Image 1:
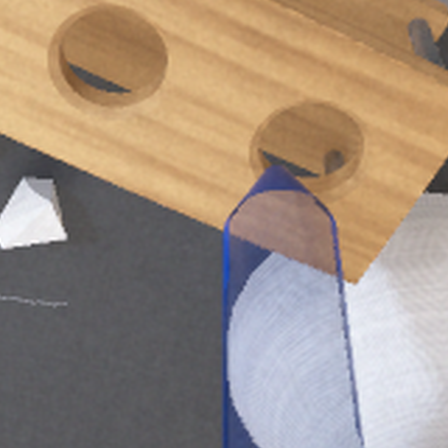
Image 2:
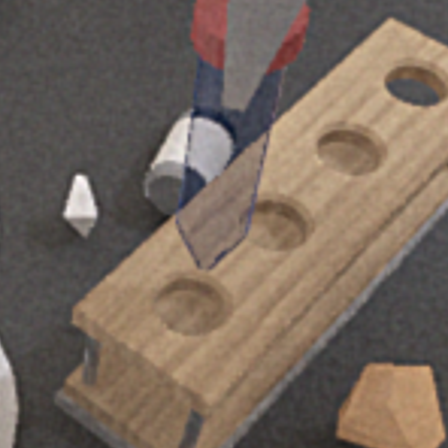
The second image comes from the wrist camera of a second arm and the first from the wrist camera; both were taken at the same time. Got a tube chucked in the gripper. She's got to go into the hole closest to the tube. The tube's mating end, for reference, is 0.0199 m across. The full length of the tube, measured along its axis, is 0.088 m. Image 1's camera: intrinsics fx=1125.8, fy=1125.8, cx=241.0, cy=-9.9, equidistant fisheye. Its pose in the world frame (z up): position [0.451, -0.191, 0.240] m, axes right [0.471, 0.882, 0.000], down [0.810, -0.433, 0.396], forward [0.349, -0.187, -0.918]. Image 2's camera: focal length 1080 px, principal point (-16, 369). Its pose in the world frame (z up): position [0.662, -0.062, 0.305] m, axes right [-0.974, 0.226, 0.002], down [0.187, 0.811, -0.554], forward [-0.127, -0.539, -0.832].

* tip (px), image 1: (276, 175)
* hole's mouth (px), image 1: (311, 154)
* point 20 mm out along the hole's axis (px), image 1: (317, 212)
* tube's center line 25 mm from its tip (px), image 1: (281, 261)
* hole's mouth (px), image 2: (191, 303)
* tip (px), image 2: (205, 264)
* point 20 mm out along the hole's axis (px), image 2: (203, 259)
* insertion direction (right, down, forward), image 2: [0.00, 0.55, 0.83]
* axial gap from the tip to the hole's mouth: 9.5 mm
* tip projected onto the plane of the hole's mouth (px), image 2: (199, 285)
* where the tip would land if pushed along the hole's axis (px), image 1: (275, 149)
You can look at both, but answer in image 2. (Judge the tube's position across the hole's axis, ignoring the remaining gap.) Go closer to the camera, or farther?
Closer.
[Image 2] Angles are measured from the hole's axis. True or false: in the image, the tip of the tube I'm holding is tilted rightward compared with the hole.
True
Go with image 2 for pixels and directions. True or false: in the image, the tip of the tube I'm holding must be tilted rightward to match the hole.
False
